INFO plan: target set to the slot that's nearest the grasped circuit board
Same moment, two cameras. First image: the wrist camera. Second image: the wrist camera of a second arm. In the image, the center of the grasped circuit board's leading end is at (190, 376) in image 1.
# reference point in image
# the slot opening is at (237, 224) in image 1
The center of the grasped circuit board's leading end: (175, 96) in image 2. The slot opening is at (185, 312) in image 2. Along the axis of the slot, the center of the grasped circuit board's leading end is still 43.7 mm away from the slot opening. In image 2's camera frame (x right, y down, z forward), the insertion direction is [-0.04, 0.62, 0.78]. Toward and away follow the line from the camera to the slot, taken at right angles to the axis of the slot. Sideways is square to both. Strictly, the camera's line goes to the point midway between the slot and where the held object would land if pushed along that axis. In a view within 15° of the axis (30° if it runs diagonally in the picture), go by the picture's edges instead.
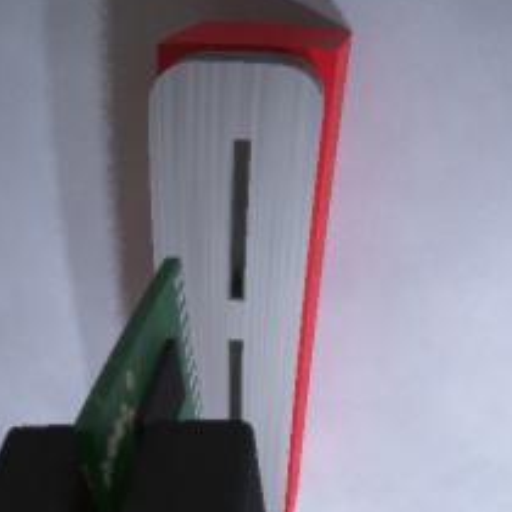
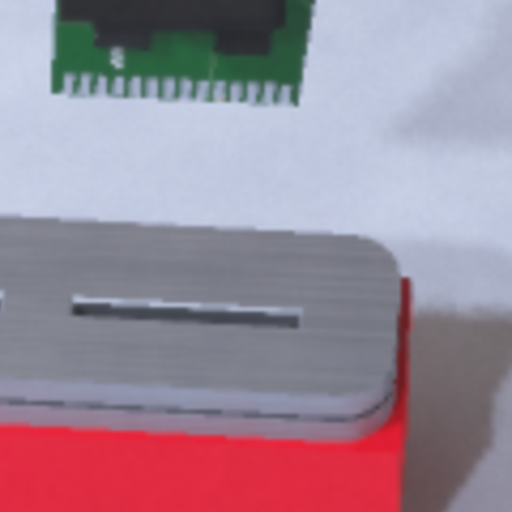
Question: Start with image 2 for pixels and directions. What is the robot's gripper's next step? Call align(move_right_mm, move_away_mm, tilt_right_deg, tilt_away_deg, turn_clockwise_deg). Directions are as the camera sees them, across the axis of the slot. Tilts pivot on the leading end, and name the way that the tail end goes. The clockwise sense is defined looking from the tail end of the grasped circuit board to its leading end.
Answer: align(-1.0, 0.2, -7, 2, 7)
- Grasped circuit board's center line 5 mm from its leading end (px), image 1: (183, 400)
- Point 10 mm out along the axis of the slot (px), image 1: (229, 250)
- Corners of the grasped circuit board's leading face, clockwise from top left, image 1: (165, 257), (180, 255), (213, 474), (201, 474)
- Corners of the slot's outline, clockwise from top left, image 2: (74, 299), (299, 312), (298, 325), (71, 313)
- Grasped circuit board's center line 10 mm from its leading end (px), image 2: (181, 40)
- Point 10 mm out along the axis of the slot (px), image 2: (181, 267)
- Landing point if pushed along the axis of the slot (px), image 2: (193, 313)
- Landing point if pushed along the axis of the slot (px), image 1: (238, 218)
